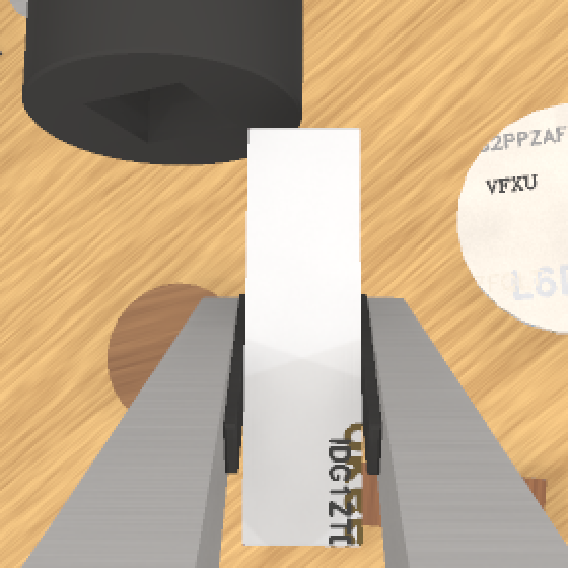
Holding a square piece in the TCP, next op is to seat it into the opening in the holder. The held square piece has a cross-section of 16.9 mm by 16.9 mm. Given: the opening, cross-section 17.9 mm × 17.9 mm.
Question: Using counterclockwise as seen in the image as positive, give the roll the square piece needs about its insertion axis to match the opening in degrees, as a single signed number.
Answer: 25
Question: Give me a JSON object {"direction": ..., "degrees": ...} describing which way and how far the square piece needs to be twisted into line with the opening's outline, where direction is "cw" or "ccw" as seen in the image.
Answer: {"direction": "ccw", "degrees": 25}
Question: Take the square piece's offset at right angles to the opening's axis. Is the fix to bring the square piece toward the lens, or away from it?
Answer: Away from the lens, 1.8 mm.
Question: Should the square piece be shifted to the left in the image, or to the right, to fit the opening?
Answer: It should be shifted to the left.
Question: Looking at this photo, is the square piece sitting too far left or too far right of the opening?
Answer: It's sitting too far right.
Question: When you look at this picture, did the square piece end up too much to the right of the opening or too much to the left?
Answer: right
